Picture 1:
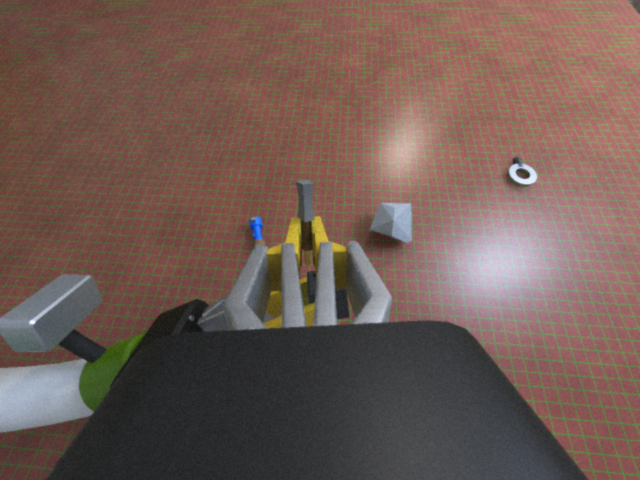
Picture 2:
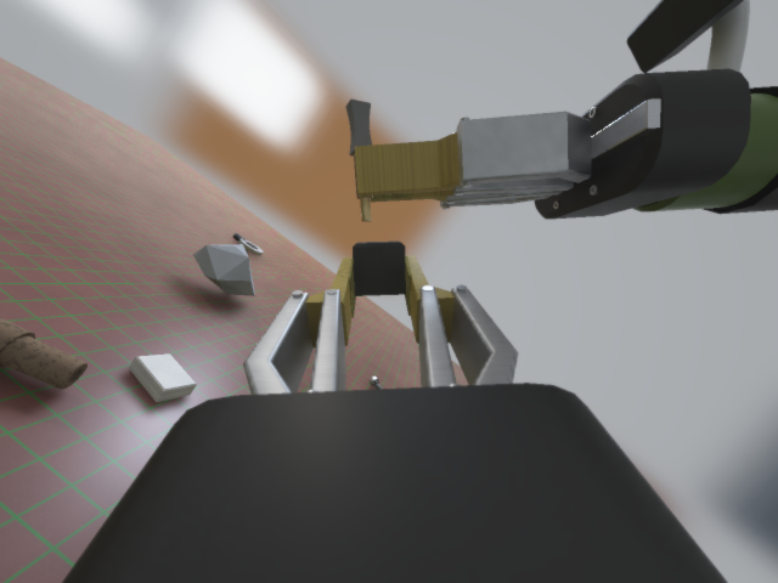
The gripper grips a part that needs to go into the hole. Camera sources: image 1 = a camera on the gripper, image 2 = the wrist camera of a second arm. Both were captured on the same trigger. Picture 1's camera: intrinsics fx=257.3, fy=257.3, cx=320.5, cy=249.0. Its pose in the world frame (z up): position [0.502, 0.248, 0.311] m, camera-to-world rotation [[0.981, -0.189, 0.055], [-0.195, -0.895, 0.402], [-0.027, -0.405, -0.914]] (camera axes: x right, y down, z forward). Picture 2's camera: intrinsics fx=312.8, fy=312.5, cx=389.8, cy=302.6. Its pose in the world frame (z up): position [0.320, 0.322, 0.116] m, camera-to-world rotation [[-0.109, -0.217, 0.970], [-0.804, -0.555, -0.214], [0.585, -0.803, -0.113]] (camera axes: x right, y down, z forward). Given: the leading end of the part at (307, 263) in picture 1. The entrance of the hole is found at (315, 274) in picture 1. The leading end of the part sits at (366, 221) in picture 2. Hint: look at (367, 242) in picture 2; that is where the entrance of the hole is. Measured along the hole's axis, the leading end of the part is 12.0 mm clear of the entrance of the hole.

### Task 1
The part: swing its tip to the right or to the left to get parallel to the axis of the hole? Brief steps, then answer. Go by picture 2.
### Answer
Tip at (366, 221)
50 mm back along its center line: (359, 128)
If it were straight, that would be at (362, 122)
The difference has a component of 2.8 px to the left
At about 1.88 px/mm, that's 2.8 / 1.88 = 1.5 mm
Its tail end leans asin(1.5 / 50) = 2° that way, so its tip points to the right
Answer: left
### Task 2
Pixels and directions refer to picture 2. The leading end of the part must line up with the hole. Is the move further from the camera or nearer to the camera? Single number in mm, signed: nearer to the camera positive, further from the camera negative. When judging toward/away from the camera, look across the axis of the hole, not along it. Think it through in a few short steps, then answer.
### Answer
Picture 2: tip at (366, 221), hole at (367, 242)
Picture 1: tip at (307, 263), hole at (315, 274)
Let g be the gap along the axis, d the offset away from picture 2's camera, and s the offset to the right in picture 2
s ≈ 0.3 mm
In picture 2 it looks 11.9 mm out along the axis: 1.0 g + 0.03 d = 11.9
In picture 1 it looks -4.1 mm across the axis (right is positive): 1.0 d - 0.02 s = -4.1
Solving: g = 12.0 mm, d = -4.1 mm
Answer: -4.1
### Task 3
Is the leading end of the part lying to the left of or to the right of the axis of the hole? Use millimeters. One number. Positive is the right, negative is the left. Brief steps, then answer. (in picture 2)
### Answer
Tip at (366, 221), hole at (367, 242)
Gap along the axis ≈ 12.0 mm
Pushed straight in, it lands at (367, 243)
Its miss has a component of 0.5 px to the right
Scale that way ≈ 1.75 px/mm
Offset = 0.5 / 1.75 = 0.3 mm
Answer: 0.3
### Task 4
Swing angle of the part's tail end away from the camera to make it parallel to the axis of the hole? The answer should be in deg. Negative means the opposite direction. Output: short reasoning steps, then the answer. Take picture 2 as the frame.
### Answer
If it were straight, the part would be seen about 92° from end-on
It's seen about 100° from end-on
Its tail end leans 100 - 92 = 8° further from the camera, so its tip points nearer to the camera
Answer: -8
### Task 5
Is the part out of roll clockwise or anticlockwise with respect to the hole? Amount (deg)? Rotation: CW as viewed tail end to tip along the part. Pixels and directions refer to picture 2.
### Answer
Can't tell exactly from this view: somewhere between 15° anticlockwise and 48° anticlockwise. A closer look or another angle would help.
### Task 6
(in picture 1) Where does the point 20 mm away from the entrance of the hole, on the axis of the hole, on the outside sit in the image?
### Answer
(311, 253)
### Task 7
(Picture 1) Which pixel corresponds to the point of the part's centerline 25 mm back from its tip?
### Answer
(306, 233)
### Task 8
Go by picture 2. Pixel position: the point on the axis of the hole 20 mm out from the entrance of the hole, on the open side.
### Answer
(365, 207)
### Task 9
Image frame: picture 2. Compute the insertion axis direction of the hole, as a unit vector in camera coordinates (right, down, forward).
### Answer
[0.03, 0.97, 0.22]
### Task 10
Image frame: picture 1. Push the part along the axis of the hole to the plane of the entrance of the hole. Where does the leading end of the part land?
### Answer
(310, 275)
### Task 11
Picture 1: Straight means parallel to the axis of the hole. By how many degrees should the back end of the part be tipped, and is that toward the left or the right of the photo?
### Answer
8°, toward the left.
